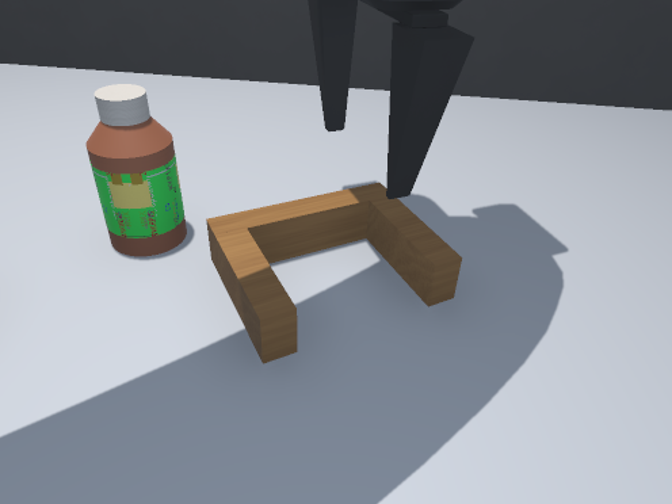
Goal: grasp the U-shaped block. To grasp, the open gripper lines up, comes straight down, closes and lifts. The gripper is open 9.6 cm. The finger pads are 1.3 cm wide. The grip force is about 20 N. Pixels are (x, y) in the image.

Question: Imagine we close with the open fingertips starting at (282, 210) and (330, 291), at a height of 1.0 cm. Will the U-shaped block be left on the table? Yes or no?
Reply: No
